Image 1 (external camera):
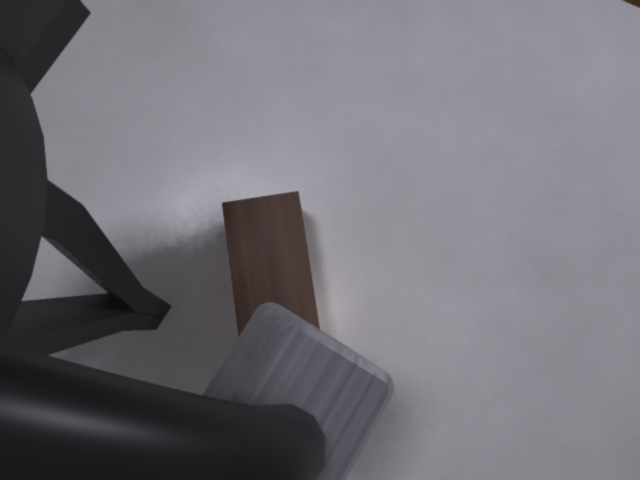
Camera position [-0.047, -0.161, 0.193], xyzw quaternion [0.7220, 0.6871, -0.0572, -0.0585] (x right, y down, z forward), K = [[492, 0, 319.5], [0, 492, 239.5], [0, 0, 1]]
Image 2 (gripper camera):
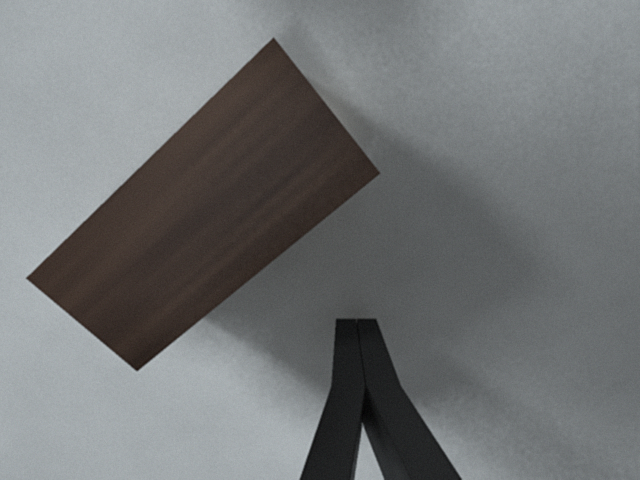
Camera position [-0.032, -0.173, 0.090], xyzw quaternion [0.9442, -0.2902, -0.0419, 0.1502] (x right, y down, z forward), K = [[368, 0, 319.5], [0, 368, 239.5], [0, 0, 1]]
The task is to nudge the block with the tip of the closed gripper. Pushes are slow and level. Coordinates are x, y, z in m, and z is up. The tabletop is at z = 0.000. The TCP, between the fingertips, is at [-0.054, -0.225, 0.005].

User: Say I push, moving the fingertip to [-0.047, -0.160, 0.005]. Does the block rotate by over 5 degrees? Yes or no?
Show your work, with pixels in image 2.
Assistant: The push goes from [355, 338] to [223, 109].
In image 2, it goes mostly up.
The center of mass is at [216, 209]. Projected to the push's height, it's at [226, 201].
The push's line passes right of the center of mass.
Pushing up, right of the center of mass, turns it counterclockwise.
Answer: Yes
